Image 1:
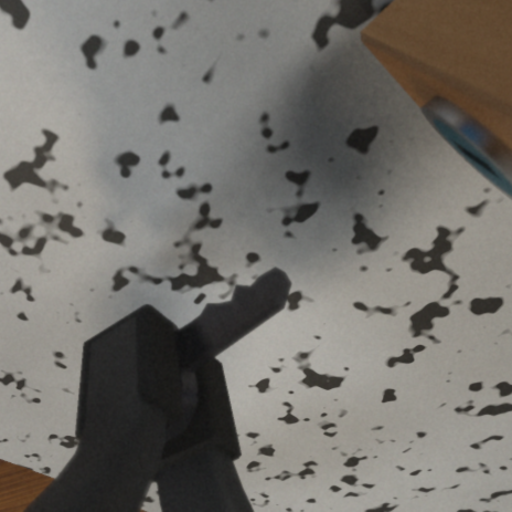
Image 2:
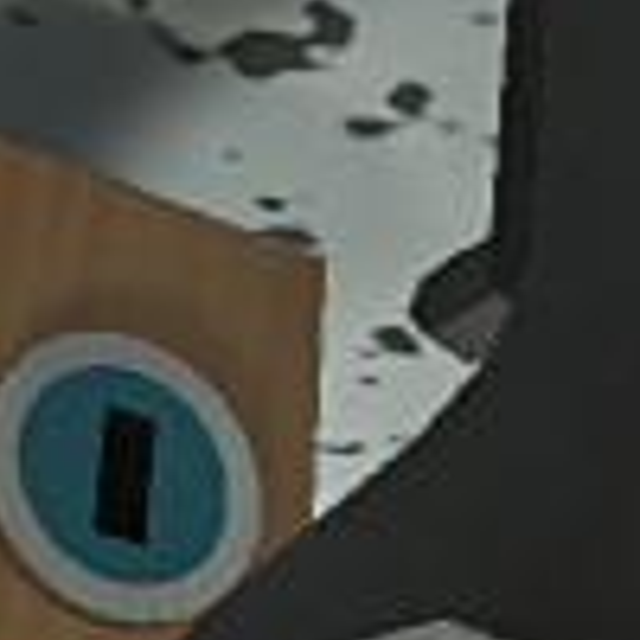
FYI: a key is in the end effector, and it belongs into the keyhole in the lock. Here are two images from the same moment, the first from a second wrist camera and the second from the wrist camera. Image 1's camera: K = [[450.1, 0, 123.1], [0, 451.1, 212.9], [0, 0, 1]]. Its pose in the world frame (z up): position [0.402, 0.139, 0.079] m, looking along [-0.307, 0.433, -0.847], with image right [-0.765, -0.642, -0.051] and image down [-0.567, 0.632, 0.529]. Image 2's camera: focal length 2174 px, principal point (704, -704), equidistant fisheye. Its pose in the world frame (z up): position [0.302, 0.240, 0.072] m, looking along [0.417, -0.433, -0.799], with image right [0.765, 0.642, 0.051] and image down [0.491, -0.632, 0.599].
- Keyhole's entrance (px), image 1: (474, 157)
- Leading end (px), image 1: (283, 275)
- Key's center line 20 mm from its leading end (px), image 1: (192, 343)
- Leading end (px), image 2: (434, 312)
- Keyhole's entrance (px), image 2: (124, 474)
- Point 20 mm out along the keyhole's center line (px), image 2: (309, 370)
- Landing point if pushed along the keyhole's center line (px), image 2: (155, 471)
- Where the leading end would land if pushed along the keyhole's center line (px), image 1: (462, 146)
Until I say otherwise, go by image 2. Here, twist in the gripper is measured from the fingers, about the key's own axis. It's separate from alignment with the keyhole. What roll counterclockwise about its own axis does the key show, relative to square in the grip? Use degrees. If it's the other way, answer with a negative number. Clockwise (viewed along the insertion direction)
-14.3
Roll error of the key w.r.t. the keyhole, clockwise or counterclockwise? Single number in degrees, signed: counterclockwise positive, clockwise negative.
-18.2
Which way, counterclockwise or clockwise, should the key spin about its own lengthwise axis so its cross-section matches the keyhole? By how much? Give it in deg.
Counterclockwise, 18.2°
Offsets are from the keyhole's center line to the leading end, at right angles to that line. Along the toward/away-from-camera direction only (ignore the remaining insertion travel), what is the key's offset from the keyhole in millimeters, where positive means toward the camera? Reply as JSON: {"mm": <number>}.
{"mm": -1.9}
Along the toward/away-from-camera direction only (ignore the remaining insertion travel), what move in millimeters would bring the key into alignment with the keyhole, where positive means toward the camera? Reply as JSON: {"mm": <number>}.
{"mm": 1.9}
